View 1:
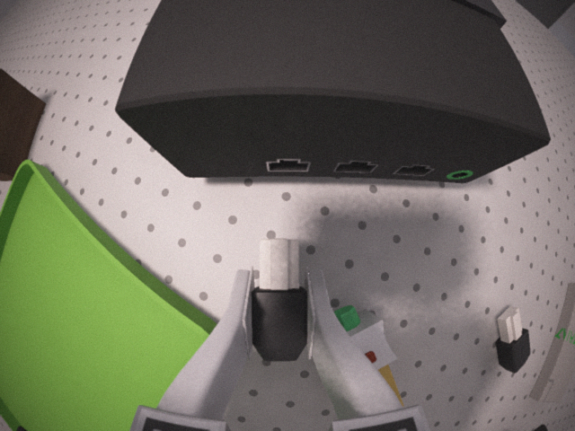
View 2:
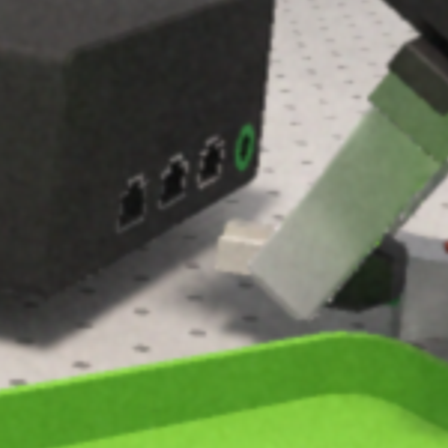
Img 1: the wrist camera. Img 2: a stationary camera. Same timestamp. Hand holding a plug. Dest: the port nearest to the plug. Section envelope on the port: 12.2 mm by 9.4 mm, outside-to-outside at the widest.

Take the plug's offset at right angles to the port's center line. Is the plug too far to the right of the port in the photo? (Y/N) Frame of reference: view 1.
N

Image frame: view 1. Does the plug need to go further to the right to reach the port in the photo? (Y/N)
Y

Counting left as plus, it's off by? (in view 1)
2.8 mm

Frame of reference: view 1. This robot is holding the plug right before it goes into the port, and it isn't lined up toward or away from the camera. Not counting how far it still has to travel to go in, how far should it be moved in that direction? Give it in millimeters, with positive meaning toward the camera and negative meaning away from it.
+3.8 mm

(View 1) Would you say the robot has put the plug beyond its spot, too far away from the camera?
Yes

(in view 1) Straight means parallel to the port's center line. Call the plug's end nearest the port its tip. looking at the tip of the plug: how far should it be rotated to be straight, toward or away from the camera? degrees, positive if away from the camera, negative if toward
-2°
